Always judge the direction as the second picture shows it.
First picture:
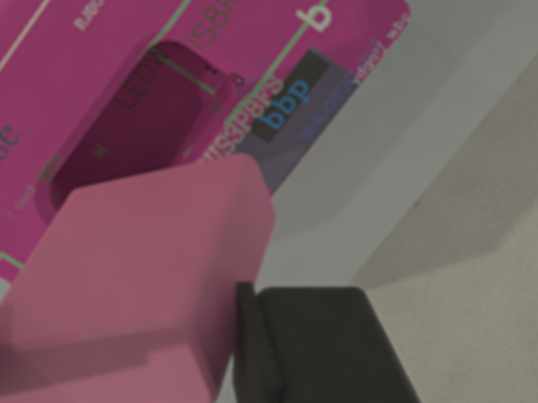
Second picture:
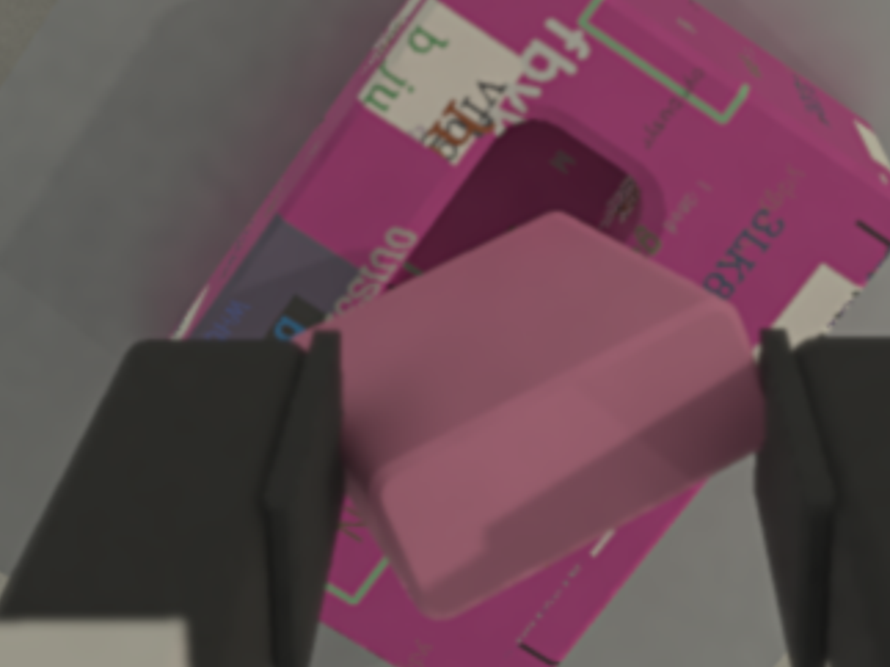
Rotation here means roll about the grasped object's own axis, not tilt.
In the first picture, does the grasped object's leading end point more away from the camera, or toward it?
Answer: away

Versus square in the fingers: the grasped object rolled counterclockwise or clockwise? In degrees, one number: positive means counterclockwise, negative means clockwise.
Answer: 23

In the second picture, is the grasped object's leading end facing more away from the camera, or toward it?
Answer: away
